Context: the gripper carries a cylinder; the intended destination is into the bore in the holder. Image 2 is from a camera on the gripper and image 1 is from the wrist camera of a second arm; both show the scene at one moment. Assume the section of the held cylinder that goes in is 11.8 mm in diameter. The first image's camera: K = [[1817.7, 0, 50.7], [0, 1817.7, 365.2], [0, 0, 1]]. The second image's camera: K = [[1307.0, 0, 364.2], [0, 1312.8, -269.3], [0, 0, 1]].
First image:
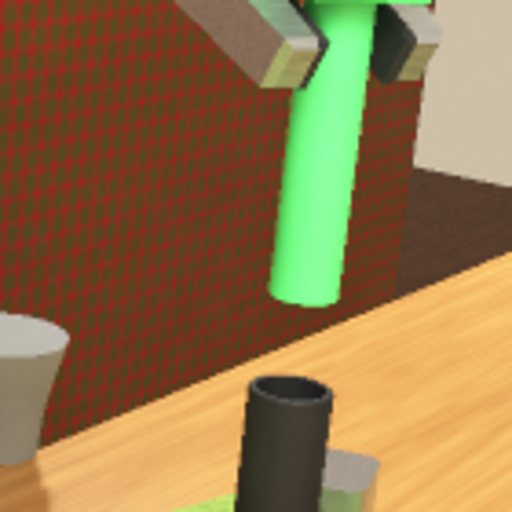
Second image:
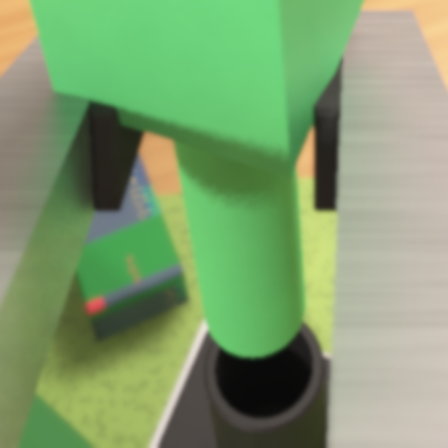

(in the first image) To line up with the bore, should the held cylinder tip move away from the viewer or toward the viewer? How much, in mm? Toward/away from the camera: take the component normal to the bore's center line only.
0 mm
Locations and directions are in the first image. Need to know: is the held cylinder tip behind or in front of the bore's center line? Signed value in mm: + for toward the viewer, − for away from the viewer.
0
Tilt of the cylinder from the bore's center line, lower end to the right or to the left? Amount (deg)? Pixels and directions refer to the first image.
0°
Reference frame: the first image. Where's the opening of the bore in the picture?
[291, 387]
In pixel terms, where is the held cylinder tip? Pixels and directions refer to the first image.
[303, 294]
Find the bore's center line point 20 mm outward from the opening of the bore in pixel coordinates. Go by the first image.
[304, 277]
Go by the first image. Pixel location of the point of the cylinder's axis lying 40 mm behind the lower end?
[332, 61]
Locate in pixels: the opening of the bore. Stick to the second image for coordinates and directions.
[264, 366]
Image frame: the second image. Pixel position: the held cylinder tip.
[255, 304]
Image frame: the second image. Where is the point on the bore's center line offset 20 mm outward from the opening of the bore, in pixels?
[255, 292]
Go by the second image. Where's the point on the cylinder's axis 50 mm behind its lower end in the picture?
[224, 49]
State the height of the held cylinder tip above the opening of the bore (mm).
17 mm
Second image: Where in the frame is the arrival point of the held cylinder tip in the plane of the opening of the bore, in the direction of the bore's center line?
[262, 366]
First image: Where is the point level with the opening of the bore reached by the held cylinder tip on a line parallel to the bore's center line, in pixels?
[291, 387]
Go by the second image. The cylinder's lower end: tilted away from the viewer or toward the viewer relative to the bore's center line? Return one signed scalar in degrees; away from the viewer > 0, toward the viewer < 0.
0
